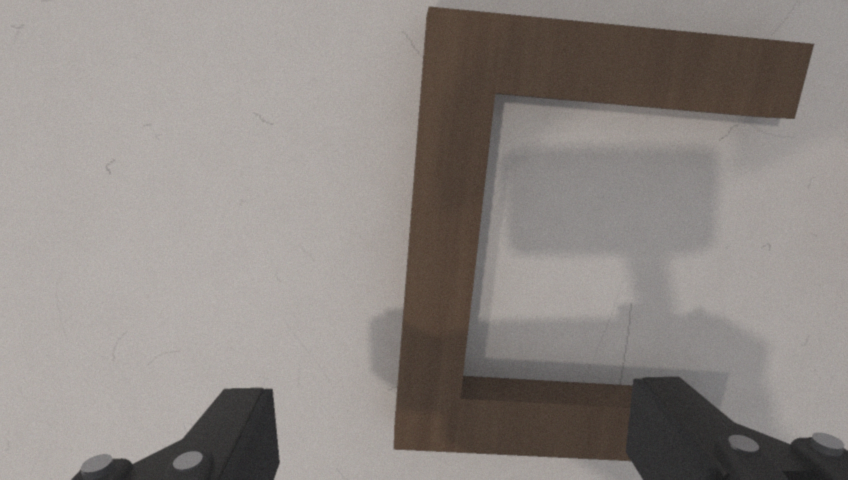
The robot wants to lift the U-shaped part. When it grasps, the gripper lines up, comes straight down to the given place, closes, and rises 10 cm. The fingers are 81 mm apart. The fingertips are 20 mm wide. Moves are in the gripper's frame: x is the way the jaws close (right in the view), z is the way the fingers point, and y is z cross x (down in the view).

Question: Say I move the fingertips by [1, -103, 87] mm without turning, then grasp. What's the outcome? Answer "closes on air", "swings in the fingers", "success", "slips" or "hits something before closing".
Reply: hits something before closing
